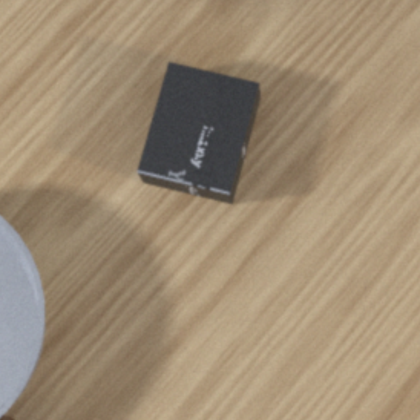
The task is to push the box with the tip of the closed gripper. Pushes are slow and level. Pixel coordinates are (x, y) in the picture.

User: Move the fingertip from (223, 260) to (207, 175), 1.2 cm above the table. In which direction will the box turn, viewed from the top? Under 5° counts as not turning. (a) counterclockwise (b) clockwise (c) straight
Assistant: c
